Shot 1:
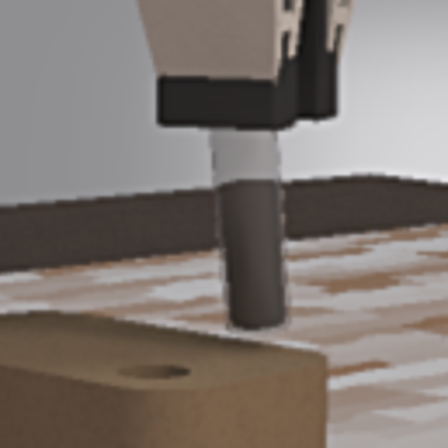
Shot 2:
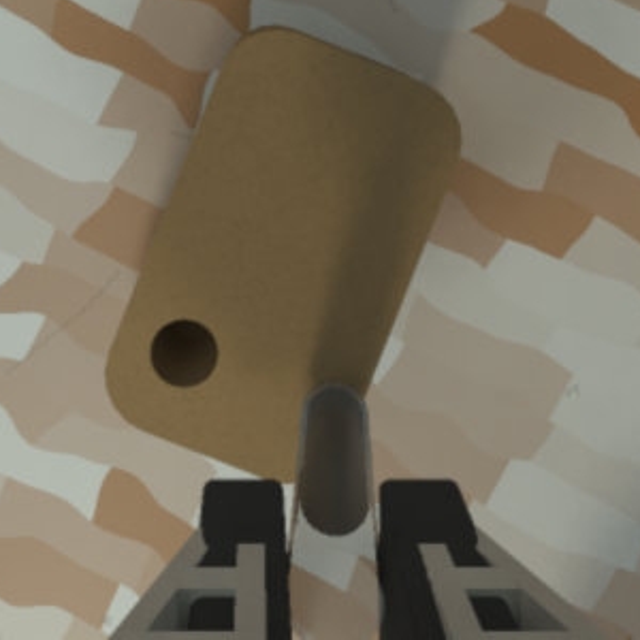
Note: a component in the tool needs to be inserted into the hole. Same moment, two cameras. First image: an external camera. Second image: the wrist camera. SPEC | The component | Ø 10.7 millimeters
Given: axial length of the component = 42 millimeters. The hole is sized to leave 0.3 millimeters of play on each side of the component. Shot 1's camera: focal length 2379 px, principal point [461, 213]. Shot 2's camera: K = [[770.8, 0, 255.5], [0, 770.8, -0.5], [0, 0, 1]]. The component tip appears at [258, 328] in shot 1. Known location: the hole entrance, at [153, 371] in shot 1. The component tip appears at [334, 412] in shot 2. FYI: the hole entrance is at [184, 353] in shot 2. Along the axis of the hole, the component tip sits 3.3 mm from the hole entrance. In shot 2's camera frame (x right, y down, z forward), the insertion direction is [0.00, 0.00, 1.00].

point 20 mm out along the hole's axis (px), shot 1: [154, 242]
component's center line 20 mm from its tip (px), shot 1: [249, 207]
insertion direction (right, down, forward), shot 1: [-0.02, 0.99, 0.12]
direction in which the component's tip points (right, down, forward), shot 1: [0.05, 0.98, 0.21]
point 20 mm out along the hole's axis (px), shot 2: [170, 419]
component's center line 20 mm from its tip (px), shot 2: [334, 483]
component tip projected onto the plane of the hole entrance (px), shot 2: [332, 401]
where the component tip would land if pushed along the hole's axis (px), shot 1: [258, 348]
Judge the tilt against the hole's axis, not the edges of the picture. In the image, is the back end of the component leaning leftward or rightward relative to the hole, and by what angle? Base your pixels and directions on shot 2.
Leftward, 6°
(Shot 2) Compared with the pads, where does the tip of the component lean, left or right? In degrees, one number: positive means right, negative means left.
6
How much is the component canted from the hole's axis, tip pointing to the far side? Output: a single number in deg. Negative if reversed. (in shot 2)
3
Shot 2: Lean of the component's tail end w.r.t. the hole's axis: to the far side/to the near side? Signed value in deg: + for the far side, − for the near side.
-3
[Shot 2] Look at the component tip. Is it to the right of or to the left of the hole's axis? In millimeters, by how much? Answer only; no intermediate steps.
24.5 mm right
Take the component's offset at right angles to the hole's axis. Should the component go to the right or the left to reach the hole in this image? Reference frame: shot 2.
The left
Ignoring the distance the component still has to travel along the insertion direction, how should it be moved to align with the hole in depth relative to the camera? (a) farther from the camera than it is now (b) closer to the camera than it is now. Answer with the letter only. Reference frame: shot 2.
b
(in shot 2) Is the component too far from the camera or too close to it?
Too far from the camera, by 8.1 mm.
